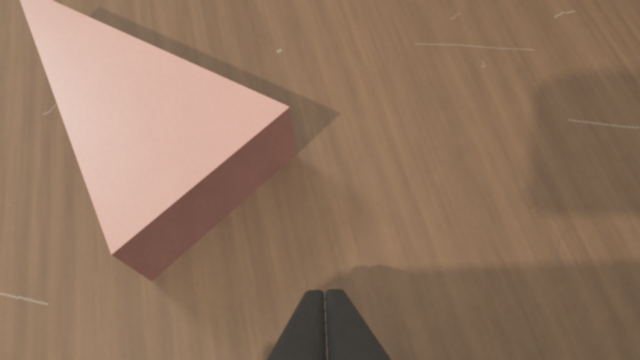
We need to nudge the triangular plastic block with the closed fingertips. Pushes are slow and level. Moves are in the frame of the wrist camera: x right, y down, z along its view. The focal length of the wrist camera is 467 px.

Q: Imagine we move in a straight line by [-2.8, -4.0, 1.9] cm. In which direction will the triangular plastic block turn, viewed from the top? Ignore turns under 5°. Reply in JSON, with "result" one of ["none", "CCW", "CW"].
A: {"result": "CCW"}

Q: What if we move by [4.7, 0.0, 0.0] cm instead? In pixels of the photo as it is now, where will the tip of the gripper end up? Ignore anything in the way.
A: [517, 297]

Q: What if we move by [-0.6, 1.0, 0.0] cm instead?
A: [299, 339]

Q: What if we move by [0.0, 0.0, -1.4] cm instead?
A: [325, 314]
